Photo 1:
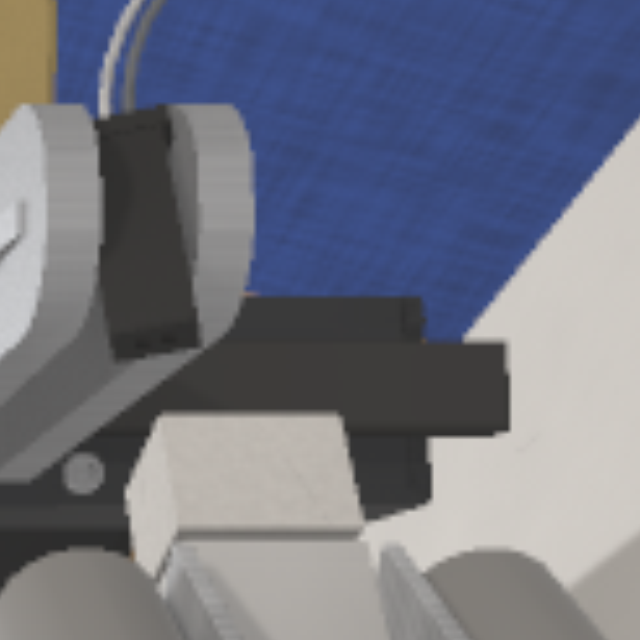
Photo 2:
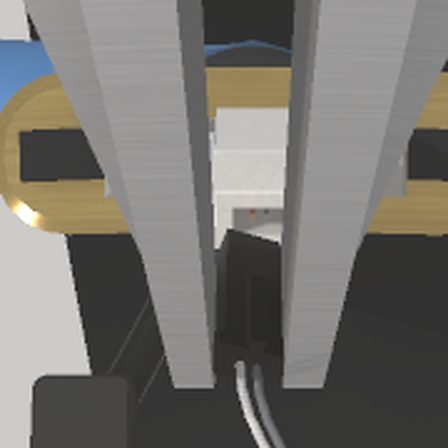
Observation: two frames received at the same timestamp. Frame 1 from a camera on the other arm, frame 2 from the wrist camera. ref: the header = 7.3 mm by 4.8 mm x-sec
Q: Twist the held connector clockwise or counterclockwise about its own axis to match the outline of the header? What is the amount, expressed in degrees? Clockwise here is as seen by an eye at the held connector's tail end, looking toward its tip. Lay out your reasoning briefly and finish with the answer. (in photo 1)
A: Across its tip, its midline runs from [110, 350] to [200, 333]
Matched to the header, that would run from [111, 341] to [199, 341]
So it's rolled about 19° clockwise
Answer: Counterclockwise, 19°

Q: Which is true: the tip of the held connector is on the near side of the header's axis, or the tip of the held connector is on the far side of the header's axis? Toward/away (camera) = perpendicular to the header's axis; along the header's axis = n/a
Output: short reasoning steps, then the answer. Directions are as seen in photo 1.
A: Photo 1: tip at [155, 341], header at [228, 450]
Photo 2: tip at [248, 247], header at [259, 221]
Let g be the gap along the axis, d the offset away from photo 1's camera, and s the offset to the right in photo 1
s ≈ -3.9 mm
In photo 1 it looks 9.6 mm out along the axis: 0.86 g - 0.52 d - 0.01 s = 9.6
In photo 2 it looks 3.2 mm out along the axis: 0.6 g - 0.75 d + 0.28 s = 3.2
Solving: g = 14.8 mm, d = 6.1 mm
Answer: Far side

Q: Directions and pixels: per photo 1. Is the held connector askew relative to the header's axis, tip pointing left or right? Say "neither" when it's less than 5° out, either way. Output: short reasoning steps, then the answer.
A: Tip at [155, 341]
20 mm back along its center line: [121, 149]
If it were straight, that would be at [122, 148]
The difference has a component of 0.7 px left
At about 12.37 px/mm, that's 0.7 / 12.37 = 0.1 mm
Its tail end leans asin(0.1 / 20) = 0° that way
Answer: neither

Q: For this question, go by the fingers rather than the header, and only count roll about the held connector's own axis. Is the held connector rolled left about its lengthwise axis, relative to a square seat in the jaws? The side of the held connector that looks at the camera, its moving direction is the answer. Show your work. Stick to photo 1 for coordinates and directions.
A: Across its tip, its midline runs from [110, 350] to [200, 333]
Square in the fingers, that would run from [111, 341] to [199, 341]
So it's rolled about 19° left
Answer: Yes

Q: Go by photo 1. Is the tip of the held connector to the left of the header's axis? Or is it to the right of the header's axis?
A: Left

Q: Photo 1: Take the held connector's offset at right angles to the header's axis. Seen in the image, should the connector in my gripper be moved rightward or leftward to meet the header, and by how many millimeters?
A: Rightward, 3.9 mm
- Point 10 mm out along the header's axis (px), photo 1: [208, 339]
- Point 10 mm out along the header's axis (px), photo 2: [259, 266]
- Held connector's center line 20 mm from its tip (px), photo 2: [248, 354]
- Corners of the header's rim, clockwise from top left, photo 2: [233, 208], [285, 208], [284, 235], [233, 235]
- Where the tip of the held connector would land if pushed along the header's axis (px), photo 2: [248, 180]
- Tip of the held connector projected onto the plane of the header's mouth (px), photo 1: [182, 501]

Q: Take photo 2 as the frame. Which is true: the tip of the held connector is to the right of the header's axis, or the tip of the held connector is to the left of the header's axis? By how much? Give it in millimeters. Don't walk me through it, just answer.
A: Left, 1.5 mm
